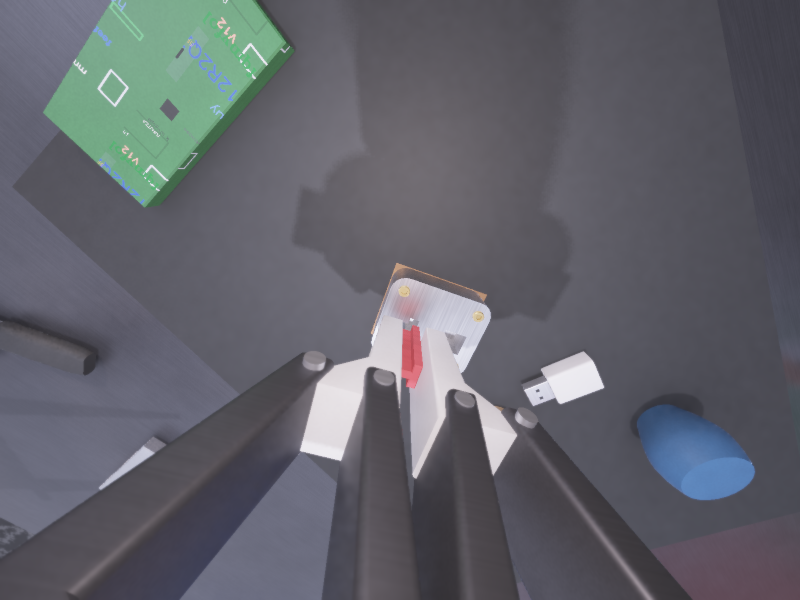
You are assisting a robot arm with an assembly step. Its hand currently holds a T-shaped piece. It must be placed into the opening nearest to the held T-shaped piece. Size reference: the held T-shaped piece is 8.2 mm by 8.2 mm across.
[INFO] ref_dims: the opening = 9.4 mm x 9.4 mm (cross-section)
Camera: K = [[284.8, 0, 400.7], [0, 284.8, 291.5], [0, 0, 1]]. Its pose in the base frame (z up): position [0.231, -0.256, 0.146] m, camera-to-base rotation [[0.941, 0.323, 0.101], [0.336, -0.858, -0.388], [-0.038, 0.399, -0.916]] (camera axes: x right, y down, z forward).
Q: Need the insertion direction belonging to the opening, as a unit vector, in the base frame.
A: [0.00, -0.07, -1.00]
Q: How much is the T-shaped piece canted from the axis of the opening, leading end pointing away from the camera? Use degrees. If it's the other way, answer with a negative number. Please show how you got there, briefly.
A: Leading end at (406, 332)
20 mm back along its center line: (405, 360)
If it were straight, that would be at (406, 361)
The difference has a component of 0.8 px closer to the camera
At about 2.63 px/mm, that's 0.8 / 2.63 = 0.3 mm
Its tail end leans asin(0.3 / 20) = 1° that way, so its leading end points farther from the camera
=> 1
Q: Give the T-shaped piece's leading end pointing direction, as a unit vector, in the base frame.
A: [0.01, -0.08, -1.00]
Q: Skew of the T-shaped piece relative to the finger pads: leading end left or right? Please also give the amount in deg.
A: Right, 1 deg
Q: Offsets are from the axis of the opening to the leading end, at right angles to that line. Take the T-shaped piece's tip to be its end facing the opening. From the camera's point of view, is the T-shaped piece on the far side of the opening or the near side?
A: The near side
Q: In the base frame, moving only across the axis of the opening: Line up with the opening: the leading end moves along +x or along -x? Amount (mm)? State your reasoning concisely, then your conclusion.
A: Move right ≈ -0.5 mm, along [0.94, 0.34, -0.02]
Move farther from the camera ≈ 1.0 mm, along [0.34, -0.94, 0.07]
x: -0.5 × 0.94 + 1.0 × 0.34 = -0.1 mm
=> -x, 0.1 mm
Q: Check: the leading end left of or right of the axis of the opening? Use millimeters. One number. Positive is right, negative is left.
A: 0.5
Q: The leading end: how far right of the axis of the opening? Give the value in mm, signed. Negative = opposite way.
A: 0.5
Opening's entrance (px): (404, 327)
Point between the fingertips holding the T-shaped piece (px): (406, 347)
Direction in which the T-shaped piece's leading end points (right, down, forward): [0.02, -0.32, 0.95]
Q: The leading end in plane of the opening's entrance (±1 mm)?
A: No
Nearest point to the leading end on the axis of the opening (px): (404, 334)
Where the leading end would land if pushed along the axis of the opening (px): (406, 325)
